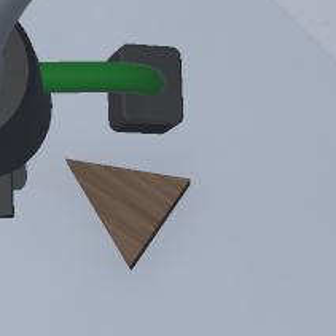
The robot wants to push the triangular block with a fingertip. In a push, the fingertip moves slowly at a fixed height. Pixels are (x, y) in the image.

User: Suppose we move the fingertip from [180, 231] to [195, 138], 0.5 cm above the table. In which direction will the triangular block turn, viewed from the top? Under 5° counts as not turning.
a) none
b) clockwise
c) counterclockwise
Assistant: c
